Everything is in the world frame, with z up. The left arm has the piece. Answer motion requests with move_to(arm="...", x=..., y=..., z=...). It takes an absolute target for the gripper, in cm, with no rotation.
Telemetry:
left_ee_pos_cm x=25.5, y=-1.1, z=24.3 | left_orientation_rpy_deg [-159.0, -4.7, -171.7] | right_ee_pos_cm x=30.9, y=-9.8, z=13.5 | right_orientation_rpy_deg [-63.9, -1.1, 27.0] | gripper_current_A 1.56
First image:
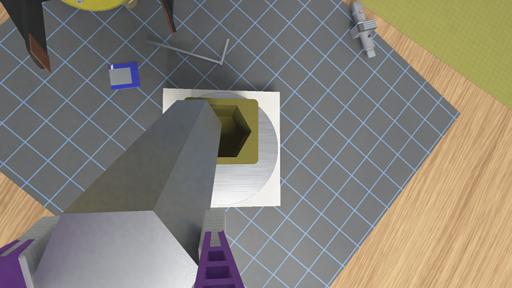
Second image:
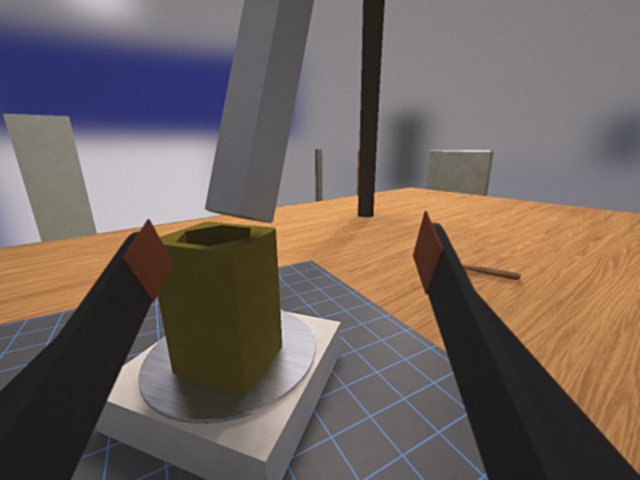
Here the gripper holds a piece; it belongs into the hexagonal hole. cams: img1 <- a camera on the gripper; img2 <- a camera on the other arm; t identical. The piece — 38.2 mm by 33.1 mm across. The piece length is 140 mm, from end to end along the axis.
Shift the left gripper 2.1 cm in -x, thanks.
move_to(arm="left", x=23.4, y=-1.1, z=24.3)
